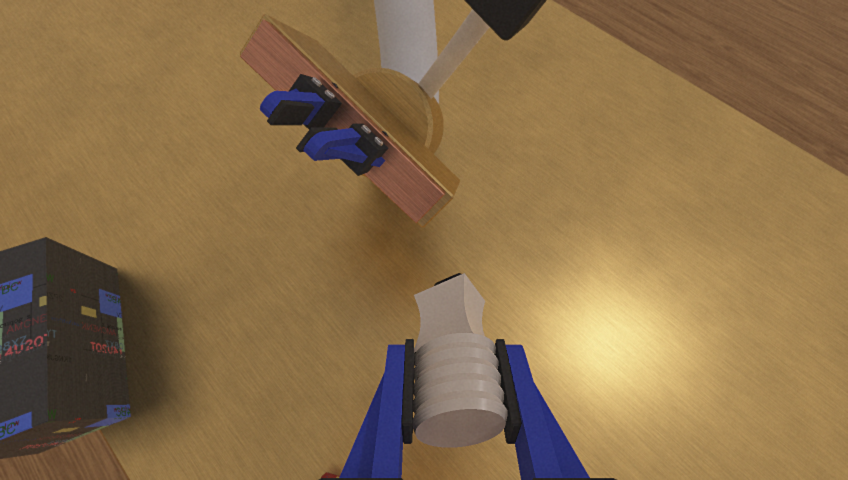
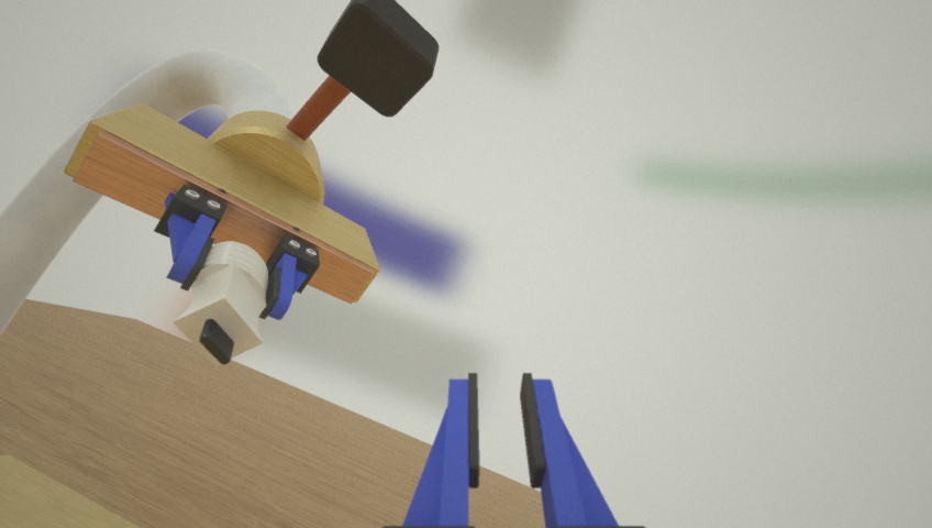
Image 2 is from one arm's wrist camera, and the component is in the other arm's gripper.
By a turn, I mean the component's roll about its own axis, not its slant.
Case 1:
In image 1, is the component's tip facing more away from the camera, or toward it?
away

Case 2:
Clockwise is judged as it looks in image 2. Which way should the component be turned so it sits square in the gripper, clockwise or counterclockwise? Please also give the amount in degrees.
counterclockwise, 32 deg

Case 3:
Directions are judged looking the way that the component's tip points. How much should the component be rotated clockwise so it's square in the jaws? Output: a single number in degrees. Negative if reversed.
+32

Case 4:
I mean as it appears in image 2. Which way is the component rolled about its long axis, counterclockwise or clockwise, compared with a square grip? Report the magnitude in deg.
clockwise, 32 deg

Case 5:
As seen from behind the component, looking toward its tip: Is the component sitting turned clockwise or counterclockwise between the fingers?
counterclockwise
